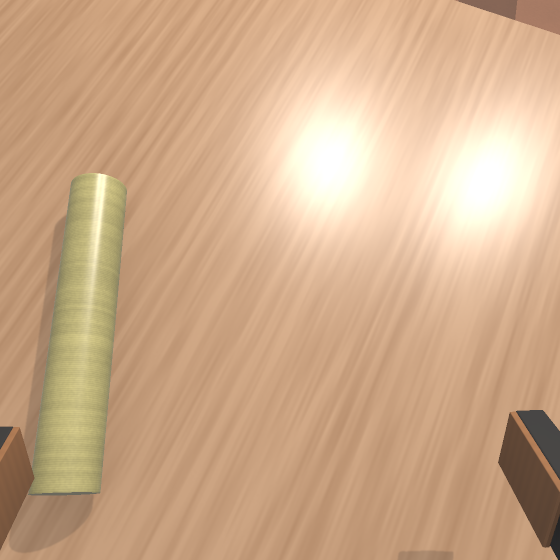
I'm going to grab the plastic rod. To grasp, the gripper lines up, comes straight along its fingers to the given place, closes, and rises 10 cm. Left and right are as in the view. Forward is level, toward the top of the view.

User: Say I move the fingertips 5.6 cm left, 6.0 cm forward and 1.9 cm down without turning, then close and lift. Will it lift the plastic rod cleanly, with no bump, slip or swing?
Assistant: Yes
